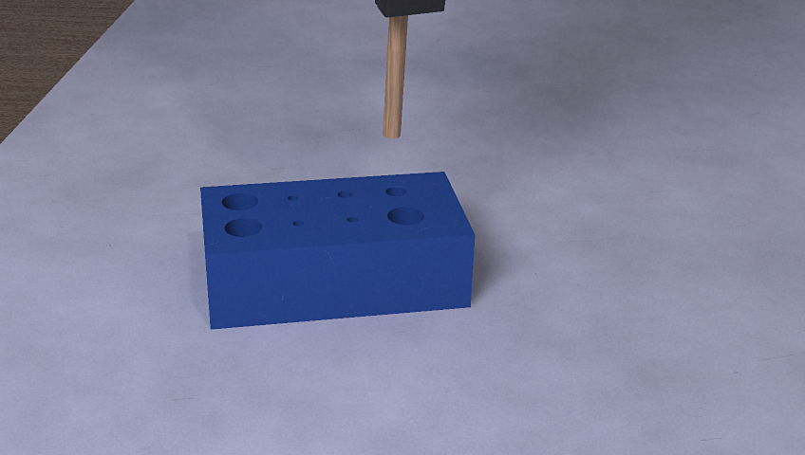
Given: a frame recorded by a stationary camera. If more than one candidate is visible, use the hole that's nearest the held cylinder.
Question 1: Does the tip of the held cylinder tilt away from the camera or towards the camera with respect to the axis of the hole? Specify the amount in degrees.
away, 1°
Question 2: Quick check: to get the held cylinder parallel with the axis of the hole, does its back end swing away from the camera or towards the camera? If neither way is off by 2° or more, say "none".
none
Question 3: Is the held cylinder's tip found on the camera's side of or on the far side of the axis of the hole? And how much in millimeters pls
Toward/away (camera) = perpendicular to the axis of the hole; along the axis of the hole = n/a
camera's side, 1.8 mm
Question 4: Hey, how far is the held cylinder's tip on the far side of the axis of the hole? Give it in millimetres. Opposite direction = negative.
-1.8
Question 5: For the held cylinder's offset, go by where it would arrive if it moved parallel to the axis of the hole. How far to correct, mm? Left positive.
-2.3 mm
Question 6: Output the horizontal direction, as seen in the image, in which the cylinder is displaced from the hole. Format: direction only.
left
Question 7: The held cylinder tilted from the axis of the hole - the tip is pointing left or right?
left
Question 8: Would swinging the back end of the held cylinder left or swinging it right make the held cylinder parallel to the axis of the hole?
left
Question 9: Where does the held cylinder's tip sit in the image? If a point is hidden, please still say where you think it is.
x=391, y=134
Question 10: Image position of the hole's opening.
x=396, y=191
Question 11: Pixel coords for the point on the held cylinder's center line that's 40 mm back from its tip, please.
x=397, y=37
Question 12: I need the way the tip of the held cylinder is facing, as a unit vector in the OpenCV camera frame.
[-0.06, 0.86, 0.51]
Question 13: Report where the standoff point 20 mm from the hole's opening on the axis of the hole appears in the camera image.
x=397, y=146
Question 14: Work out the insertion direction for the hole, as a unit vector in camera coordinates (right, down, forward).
[-0.02, 0.87, 0.49]
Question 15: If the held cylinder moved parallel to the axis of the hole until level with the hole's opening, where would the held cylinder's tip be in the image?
x=390, y=193
